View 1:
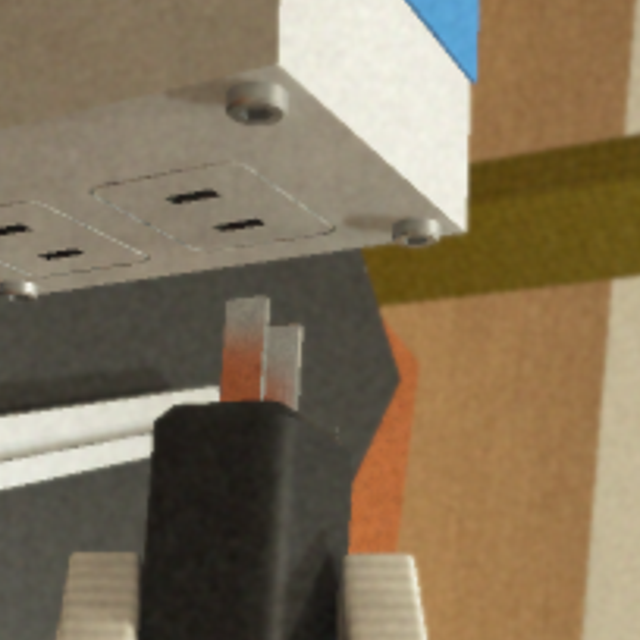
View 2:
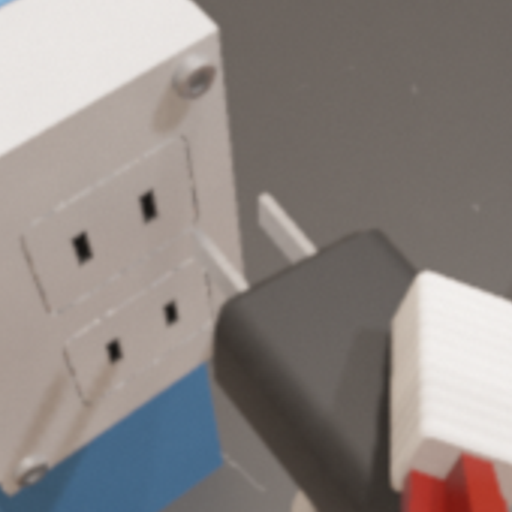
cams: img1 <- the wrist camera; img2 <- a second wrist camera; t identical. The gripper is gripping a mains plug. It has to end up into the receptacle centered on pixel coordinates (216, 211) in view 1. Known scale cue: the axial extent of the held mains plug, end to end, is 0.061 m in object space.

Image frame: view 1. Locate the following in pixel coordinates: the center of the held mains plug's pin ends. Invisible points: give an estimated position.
(265, 312)
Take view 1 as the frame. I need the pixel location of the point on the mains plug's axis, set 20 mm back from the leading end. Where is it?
(257, 443)
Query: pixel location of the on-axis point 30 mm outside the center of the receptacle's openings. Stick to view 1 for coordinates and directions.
(210, 424)
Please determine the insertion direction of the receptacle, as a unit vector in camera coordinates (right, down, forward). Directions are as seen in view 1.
[0.03, -1.00, 0.02]
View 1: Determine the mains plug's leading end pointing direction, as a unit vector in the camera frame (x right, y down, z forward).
[0.06, -1.00, 0.07]
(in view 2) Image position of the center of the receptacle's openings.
(115, 227)
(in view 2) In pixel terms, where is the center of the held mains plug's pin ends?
(228, 223)
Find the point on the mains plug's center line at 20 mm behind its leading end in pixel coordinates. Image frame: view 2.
(301, 310)
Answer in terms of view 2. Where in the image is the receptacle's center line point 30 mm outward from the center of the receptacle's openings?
(232, 354)
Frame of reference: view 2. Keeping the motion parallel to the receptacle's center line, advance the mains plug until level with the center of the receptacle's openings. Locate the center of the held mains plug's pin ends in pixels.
(187, 180)
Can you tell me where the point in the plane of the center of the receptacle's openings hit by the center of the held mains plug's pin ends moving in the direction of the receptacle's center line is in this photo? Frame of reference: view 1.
(268, 240)
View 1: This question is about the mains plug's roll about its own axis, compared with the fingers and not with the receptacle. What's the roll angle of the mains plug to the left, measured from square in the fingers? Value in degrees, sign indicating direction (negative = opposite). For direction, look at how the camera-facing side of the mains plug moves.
25
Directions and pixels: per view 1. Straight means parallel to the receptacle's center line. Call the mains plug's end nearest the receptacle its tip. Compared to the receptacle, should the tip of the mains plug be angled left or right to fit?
Left.
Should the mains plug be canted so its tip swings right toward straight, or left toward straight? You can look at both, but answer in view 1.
Left
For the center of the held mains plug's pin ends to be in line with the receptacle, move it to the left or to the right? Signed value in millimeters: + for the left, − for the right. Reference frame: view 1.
7.6
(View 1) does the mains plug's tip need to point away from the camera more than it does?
no
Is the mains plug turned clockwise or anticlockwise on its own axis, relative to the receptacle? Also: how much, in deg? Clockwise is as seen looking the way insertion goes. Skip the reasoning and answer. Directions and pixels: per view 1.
5° clockwise
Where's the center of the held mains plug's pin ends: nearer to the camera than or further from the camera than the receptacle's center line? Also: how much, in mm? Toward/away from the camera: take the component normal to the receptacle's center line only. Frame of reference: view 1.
11.9 mm further
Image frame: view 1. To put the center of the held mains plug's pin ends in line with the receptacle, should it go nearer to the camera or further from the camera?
nearer
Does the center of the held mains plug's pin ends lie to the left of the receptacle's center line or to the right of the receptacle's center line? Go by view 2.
right
